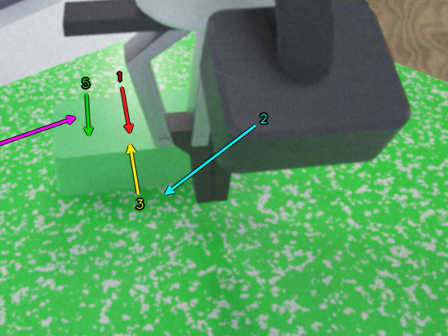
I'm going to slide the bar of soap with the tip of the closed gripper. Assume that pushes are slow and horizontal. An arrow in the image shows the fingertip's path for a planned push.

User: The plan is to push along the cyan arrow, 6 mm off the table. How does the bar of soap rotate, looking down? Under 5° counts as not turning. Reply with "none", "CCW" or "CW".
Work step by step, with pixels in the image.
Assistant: The push goes from (254, 125) to (166, 193).
In the image, it goes mostly left.
The center of mass is at (131, 139). Projected to the push's height, it's at (131, 147).
The push's line passes below the center of mass.
Pushing left, below the center of mass, turns it clockwise.
Answer: CW
